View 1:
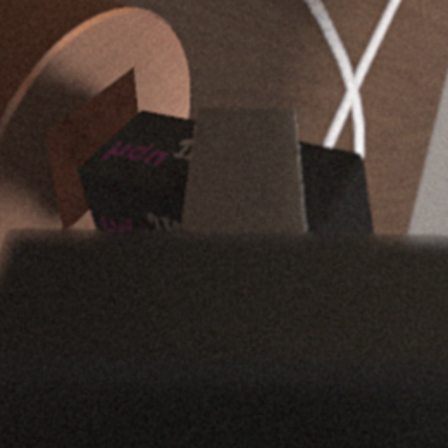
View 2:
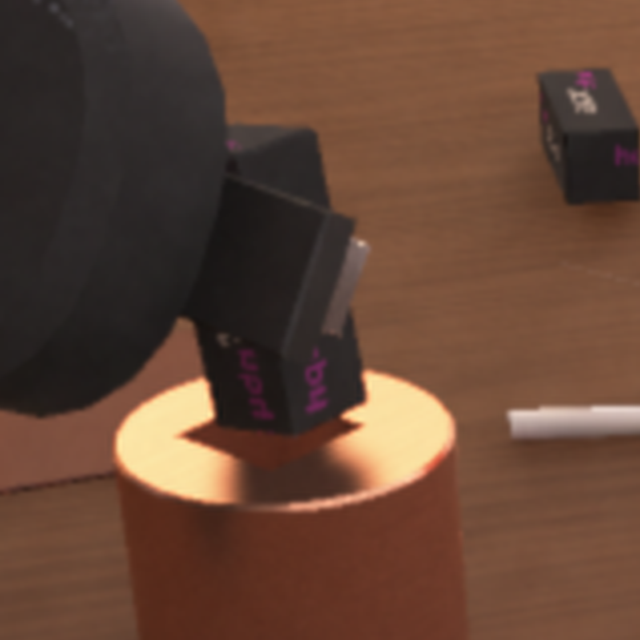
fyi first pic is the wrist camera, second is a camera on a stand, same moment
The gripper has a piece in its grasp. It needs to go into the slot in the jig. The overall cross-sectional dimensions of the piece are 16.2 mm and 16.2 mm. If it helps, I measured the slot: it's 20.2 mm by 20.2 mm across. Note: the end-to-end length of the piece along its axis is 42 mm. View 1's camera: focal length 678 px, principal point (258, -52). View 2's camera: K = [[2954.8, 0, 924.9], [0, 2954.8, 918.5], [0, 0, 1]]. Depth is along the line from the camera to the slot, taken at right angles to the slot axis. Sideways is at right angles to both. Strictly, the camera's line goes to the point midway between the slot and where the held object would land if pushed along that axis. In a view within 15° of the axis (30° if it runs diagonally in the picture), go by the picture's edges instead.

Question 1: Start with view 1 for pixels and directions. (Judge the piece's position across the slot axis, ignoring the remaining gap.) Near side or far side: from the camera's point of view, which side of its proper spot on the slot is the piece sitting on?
Far side
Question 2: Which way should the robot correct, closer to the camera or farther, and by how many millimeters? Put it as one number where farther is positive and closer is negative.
-4 mm
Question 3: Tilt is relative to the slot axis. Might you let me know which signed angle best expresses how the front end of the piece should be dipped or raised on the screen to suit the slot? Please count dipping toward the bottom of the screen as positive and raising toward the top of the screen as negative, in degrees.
-7°
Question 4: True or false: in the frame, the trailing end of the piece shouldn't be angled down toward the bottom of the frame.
False
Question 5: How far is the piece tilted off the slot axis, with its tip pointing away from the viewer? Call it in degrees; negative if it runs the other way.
7
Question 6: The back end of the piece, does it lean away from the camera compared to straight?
No
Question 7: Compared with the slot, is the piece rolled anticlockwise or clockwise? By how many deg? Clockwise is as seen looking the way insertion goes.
anticlockwise, 2 degrees
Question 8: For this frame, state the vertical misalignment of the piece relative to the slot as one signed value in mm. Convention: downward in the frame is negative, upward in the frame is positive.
-3 mm
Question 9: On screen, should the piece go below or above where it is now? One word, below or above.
above
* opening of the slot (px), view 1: (99, 147)
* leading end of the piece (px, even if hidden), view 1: (120, 177)
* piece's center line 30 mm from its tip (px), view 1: (276, 219)
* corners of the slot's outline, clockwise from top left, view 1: (45, 132), (134, 66), (143, 159), (63, 234)
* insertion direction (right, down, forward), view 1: [-0.86, -0.19, 0.47]
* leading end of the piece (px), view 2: (293, 416)
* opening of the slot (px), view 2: (270, 430)
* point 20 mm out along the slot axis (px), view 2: (257, 305)
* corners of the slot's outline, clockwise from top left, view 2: (173, 435), (270, 391), (366, 425), (271, 471)
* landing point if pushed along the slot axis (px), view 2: (295, 438)
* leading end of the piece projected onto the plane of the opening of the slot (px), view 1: (104, 170)
